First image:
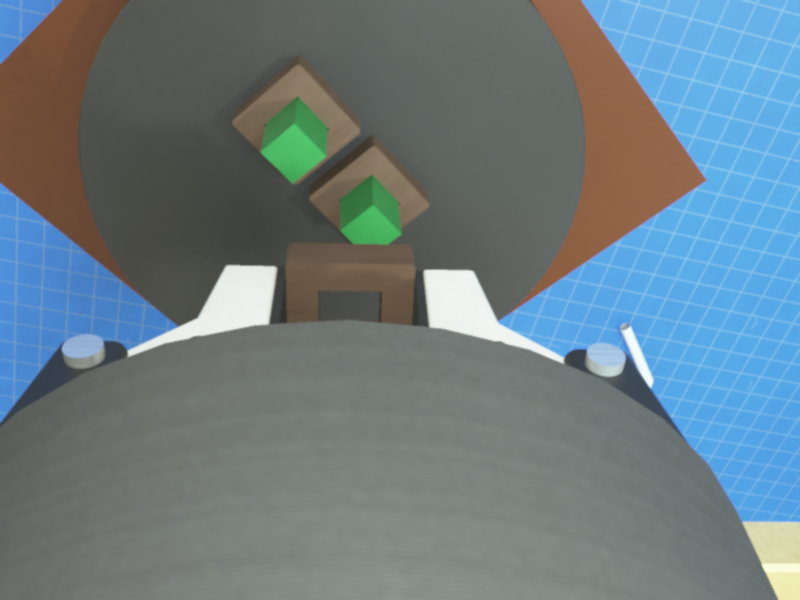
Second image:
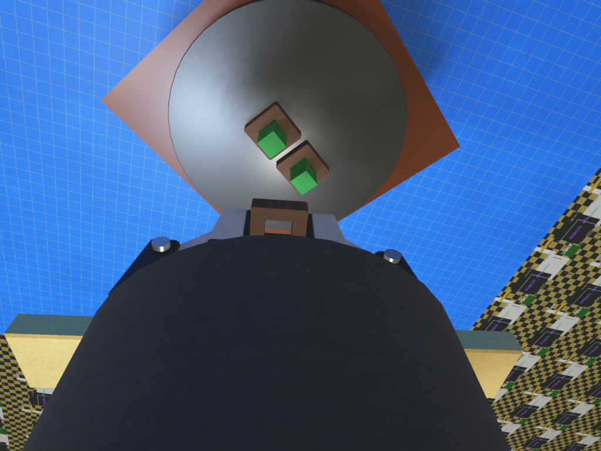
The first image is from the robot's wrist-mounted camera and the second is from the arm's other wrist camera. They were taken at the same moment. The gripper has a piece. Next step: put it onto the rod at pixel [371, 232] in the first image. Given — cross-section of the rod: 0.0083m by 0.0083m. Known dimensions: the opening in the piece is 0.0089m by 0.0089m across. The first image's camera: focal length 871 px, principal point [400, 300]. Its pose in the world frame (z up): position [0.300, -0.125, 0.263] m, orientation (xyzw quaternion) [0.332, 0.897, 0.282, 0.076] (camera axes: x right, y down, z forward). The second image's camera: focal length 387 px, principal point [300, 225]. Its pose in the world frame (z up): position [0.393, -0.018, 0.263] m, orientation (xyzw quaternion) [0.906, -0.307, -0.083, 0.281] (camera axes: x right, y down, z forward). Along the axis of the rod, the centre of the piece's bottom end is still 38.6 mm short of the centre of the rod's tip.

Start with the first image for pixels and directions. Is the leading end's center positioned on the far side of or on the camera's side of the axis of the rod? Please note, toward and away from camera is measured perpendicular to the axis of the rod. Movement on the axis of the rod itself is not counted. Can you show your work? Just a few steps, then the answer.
The first image: leading end at [349, 295], rod at [371, 232]
The second image: leading end at [278, 222], rod at [271, 145]
Let g be the gap along the axis, d the offset away from the first image's camera, and s the offset to the right in the first image
s ≈ -3.8 mm
In the first image it looks 9.1 mm out along the axis: 0.49 g + 0.87 d + 0.02 s = 9.1
In the second image it looks 24.8 mm out along the axis: 0.38 g - 0.92 d + 0.08 s = 24.8
Solving: g = 38.8 mm, d = -11.3 mm
Final answer: camera's side

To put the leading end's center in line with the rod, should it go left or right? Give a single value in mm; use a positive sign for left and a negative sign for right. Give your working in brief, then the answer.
Leading end at [349, 295], rod at [371, 232]
Gap along the axis ≈ 38.6 mm
Pushed straight on, it lands at [349, 179]
Its miss has a component of 20.3 px left
Scale that way ≈ 5.32 px/mm
Offset = 20.3 / 5.32 = 3.8 mm
Final answer: -3.8
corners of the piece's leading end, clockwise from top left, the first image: [287, 241], [413, 243], [406, 343], [290, 342]
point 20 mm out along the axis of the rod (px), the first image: [373, 289]
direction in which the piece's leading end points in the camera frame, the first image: [-0.05, -0.56, 0.83]
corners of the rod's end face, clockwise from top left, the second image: [256, 143], [273, 130], [286, 146], [270, 158]
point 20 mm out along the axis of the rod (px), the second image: [269, 166]
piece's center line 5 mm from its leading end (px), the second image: [278, 231]
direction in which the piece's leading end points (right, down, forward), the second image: [-0.02, -0.56, 0.83]
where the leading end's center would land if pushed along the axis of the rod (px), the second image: [280, 171]
